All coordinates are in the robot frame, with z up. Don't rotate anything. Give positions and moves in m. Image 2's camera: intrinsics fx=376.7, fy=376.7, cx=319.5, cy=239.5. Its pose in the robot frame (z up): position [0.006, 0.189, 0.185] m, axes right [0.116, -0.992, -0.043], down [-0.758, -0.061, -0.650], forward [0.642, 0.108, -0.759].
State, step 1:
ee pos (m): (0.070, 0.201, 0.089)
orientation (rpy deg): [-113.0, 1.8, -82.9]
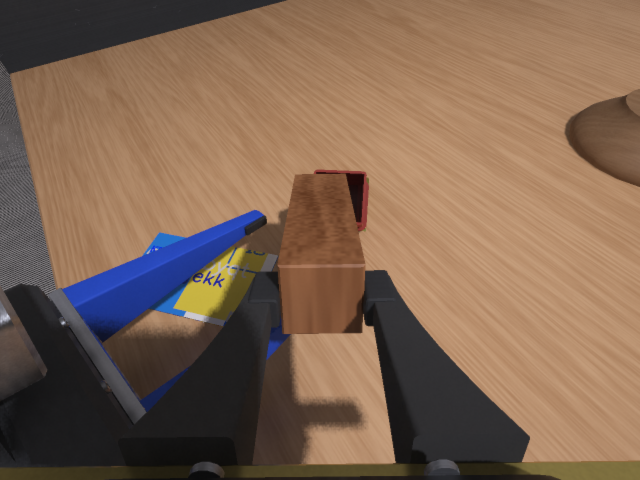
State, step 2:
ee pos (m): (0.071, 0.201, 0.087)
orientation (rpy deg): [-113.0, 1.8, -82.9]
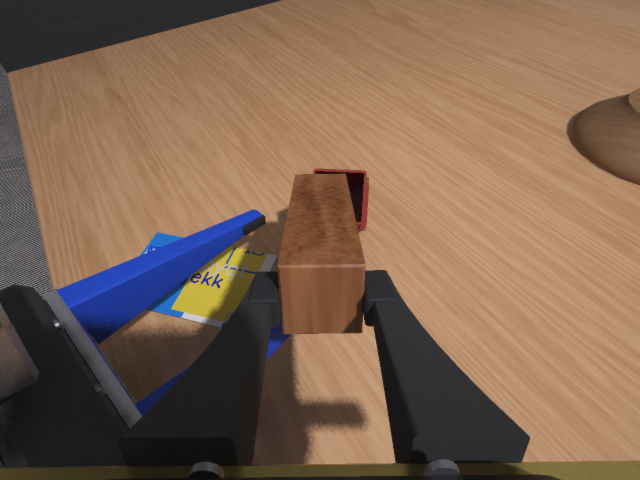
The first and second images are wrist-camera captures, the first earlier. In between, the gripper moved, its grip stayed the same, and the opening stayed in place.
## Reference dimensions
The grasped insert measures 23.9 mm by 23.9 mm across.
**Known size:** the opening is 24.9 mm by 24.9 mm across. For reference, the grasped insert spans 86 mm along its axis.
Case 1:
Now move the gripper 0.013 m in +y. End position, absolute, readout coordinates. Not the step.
(0.071, 0.214, 0.087)

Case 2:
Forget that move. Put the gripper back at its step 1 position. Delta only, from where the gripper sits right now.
(-0.001, 0.000, 0.002)
